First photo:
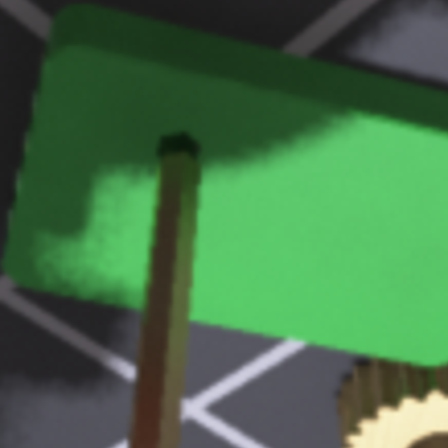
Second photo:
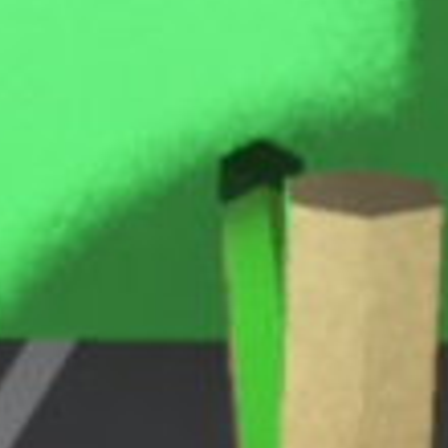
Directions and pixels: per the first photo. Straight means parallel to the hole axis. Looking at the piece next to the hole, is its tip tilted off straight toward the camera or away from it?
Its tip is tilted off toward the camera.

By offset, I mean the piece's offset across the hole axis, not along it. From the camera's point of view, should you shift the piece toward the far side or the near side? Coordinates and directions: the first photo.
The far side

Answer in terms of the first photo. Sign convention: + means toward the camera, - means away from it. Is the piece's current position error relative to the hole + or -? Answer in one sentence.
The error is +.

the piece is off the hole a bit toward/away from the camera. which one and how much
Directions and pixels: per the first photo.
toward, 1.3 mm

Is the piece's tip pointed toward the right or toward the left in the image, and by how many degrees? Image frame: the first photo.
Toward the right, 3°

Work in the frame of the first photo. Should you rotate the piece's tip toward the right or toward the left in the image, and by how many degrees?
Toward the left, 3°
